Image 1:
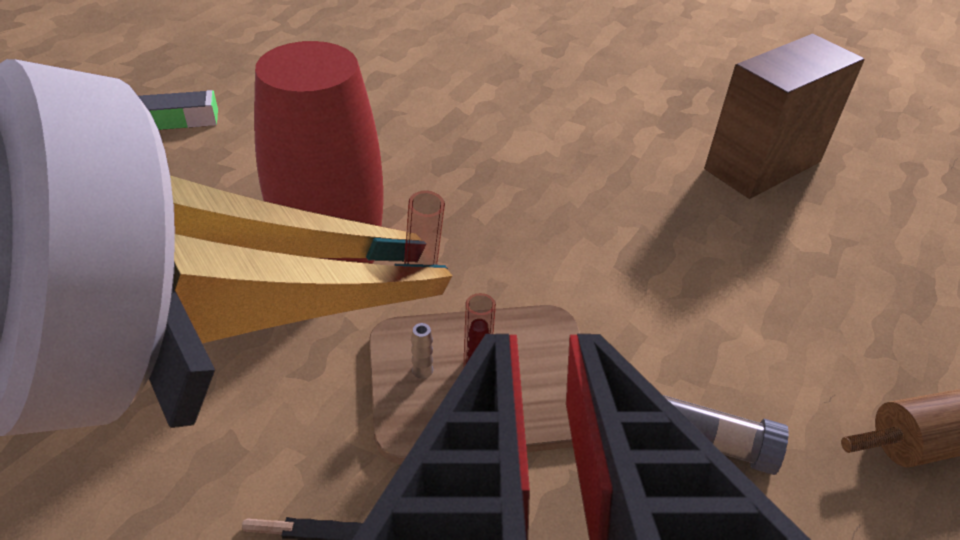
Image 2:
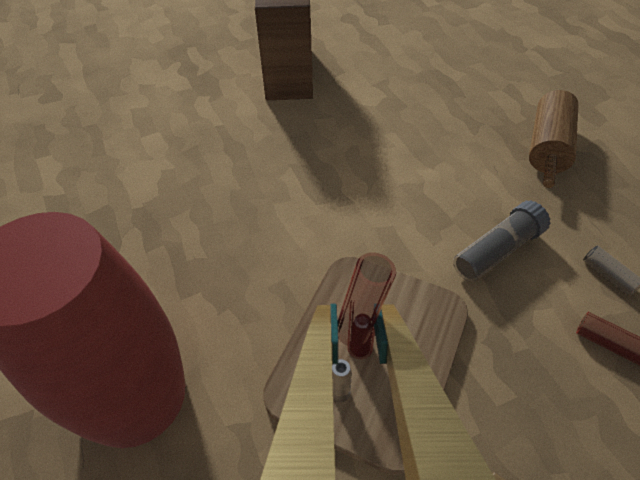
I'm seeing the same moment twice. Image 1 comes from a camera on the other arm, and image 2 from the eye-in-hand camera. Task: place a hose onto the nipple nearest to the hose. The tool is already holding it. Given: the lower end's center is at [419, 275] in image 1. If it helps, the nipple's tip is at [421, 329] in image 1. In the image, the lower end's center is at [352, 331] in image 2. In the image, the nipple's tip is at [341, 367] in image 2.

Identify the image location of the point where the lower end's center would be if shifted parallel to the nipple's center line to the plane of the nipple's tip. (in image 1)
[421, 336]
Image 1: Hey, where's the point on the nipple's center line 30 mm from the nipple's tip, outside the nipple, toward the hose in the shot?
[420, 273]
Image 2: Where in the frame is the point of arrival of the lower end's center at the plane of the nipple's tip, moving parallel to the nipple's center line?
[349, 372]
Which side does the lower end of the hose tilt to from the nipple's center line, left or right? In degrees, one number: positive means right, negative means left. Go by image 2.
-9
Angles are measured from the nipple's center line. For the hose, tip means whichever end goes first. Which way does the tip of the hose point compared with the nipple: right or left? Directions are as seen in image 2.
Left
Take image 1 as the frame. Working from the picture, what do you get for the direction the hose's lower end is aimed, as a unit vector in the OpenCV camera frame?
[-0.13, 0.62, 0.77]
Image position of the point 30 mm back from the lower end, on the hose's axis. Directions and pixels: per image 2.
[371, 281]
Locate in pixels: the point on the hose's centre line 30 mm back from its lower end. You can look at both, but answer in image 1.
[425, 216]
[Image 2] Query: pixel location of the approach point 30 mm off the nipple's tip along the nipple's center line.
[342, 330]
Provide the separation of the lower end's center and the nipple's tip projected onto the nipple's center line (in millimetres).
32.4 mm
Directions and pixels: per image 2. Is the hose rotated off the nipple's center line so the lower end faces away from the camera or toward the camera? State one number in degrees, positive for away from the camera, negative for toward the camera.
-1
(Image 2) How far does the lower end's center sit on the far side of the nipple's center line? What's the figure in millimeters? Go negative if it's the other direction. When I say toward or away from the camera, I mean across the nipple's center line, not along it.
-1.7
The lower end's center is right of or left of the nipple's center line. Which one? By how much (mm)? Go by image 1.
Left, 0.3 mm
